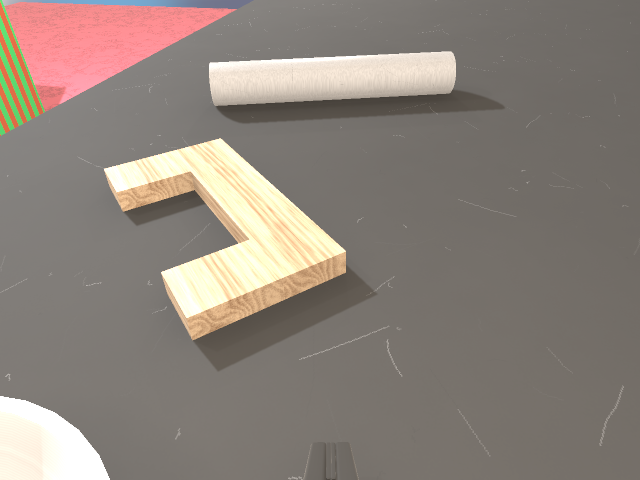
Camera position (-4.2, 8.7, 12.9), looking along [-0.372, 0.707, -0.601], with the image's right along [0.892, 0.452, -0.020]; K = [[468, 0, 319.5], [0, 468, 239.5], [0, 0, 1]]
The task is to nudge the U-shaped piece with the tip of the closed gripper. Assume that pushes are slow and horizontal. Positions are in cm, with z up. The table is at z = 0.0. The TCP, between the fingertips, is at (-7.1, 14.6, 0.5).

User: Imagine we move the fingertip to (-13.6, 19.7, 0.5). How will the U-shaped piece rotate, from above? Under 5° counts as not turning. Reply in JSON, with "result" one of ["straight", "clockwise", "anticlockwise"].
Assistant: {"result": "straight"}

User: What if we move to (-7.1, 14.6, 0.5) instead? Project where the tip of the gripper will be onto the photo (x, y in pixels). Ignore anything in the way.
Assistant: (330, 459)
